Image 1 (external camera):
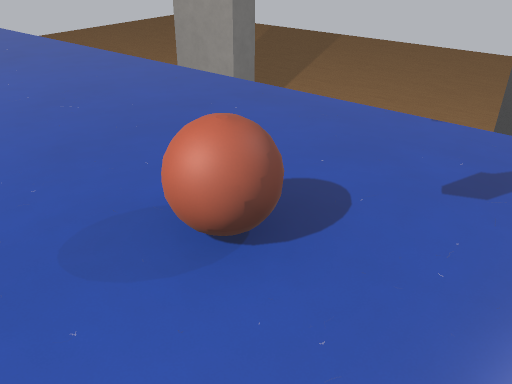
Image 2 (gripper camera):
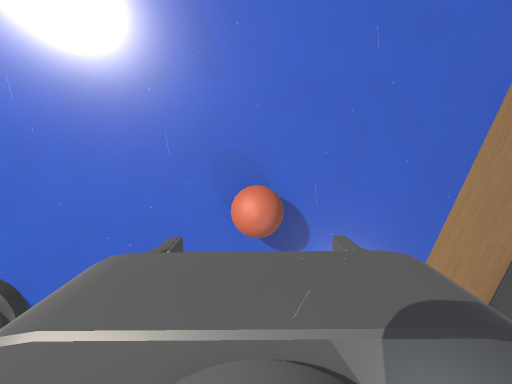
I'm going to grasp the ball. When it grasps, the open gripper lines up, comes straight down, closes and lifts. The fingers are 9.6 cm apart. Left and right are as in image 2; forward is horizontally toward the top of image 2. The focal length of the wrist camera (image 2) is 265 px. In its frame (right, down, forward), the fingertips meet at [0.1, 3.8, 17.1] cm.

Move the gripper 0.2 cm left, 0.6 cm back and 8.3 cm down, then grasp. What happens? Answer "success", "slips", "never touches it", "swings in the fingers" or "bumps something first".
slips
